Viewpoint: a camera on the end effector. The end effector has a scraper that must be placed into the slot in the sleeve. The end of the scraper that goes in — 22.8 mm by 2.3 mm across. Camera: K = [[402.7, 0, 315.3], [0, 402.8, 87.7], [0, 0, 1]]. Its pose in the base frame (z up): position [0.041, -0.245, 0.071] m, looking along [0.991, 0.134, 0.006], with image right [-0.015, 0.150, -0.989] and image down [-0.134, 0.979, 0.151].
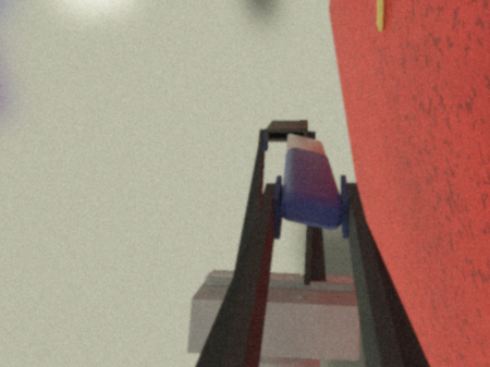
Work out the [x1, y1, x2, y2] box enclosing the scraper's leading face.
[289, 133, 319, 142]
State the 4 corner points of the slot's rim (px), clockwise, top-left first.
(268, 132), (303, 132), (303, 138), (269, 138)
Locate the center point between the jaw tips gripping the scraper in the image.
(311, 194)
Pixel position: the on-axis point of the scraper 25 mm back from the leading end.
(305, 145)
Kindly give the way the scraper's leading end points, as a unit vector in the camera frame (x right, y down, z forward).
[-0.05, -0.07, 1.00]
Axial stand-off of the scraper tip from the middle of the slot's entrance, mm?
Unclear from nearly end-on: about 8 to 37 mm. A side view would help.
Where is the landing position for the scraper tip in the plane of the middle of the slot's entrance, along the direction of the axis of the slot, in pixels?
(304, 135)
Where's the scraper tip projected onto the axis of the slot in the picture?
(285, 138)
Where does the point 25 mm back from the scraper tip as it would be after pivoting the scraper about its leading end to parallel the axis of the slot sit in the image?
(303, 145)
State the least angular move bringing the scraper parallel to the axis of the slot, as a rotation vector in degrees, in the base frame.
[0, 2, 2]
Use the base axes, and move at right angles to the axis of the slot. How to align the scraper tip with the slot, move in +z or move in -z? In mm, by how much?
12.8 mm +z
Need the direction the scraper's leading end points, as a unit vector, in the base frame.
[1.00, 0.06, 0.04]
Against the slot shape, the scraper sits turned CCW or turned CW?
CW
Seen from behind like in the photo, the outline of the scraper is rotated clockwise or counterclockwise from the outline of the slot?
clockwise
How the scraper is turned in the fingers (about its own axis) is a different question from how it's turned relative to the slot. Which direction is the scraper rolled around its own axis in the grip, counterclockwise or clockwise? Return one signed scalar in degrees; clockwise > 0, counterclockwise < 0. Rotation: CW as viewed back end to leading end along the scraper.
14
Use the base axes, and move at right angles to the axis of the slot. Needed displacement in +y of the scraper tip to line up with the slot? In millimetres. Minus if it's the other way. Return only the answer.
-1.7
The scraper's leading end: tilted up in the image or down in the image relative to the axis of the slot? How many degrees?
1° up
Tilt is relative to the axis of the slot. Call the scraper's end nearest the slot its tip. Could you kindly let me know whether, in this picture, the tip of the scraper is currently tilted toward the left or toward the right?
The tip is tilted toward the left.
